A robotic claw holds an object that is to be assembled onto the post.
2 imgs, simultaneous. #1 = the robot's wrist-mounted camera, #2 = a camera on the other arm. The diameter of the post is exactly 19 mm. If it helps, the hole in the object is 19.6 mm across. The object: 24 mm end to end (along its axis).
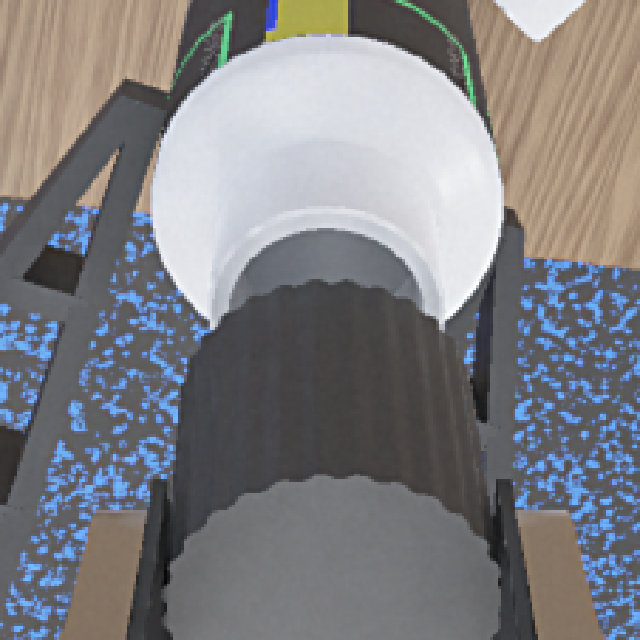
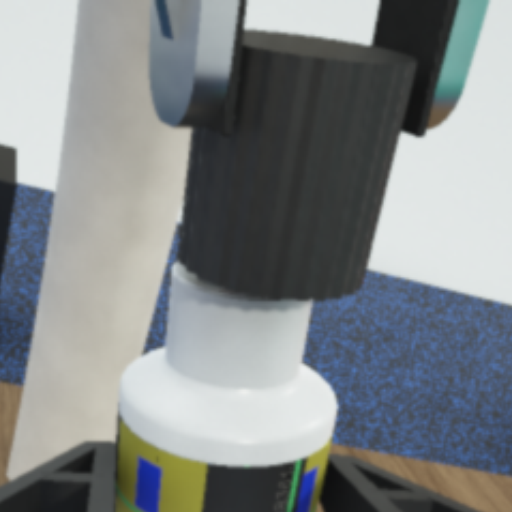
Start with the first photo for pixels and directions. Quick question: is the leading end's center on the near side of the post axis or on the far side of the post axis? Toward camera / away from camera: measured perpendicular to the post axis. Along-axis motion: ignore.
far side
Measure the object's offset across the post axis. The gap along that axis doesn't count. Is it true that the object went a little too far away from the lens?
Yes
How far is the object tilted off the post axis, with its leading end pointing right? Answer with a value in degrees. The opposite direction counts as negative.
-1
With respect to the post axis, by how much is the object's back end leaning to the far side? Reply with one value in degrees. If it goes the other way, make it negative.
1
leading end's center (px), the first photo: (326, 402)
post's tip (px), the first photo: (326, 314)
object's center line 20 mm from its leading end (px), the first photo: (332, 566)
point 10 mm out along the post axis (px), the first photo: (326, 383)
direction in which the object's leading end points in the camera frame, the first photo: [-0.02, -0.56, 0.83]
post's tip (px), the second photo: (243, 272)
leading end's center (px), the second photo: (270, 266)
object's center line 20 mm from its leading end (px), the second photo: (301, 89)
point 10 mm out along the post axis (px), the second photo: (254, 194)
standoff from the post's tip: 3 mm
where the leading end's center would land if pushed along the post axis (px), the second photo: (266, 289)
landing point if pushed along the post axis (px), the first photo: (326, 382)
